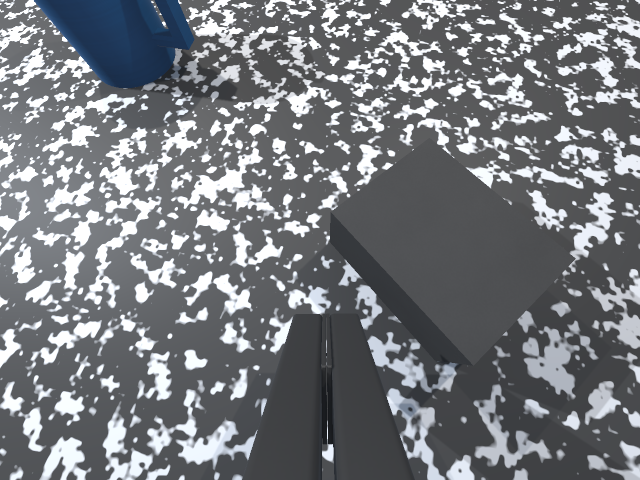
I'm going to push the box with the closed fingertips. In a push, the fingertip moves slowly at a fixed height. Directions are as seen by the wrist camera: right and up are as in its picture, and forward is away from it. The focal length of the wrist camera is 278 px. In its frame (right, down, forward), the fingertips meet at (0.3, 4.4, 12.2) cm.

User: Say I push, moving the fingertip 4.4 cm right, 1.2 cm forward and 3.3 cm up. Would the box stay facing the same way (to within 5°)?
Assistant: Yes.
